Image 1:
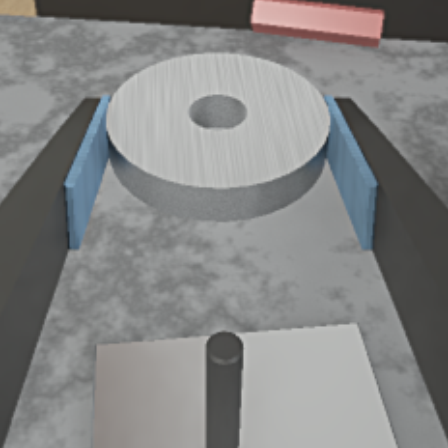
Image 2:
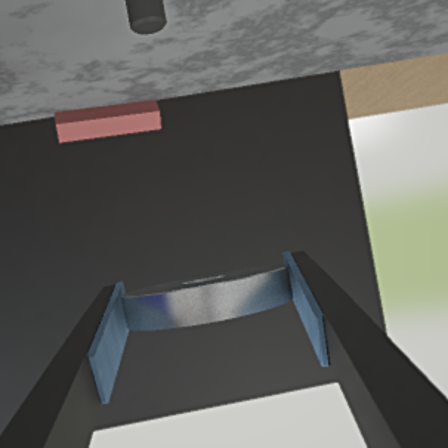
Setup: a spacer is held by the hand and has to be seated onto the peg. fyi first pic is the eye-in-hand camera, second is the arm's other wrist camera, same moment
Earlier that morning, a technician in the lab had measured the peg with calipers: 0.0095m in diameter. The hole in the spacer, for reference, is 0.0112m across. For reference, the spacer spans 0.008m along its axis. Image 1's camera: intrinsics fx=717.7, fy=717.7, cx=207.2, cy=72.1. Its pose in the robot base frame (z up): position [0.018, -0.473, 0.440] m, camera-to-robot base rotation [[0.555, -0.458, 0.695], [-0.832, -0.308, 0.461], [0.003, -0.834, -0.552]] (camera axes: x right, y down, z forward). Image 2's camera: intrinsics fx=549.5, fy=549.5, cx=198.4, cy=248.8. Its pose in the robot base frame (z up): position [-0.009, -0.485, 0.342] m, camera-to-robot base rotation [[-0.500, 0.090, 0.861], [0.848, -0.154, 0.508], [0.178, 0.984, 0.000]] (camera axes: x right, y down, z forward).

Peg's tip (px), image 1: [224, 345]
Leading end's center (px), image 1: [217, 144]
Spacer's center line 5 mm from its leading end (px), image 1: [217, 124]
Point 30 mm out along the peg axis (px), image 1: [226, 262]
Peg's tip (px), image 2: [149, 28]
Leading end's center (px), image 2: [204, 279]
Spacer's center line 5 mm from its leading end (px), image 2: [207, 299]
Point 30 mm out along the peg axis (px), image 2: [169, 143]
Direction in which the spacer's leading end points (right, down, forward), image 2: [-0.18, -0.98, 0.00]
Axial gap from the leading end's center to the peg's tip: 65.8 mm
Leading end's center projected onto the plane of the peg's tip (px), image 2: [157, 23]
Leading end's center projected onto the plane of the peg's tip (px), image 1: [214, 352]

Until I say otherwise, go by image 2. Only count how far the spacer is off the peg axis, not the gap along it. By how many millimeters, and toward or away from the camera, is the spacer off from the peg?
2.1 mm toward the camera.

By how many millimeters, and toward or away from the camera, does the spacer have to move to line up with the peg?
2.1 mm away from the camera.
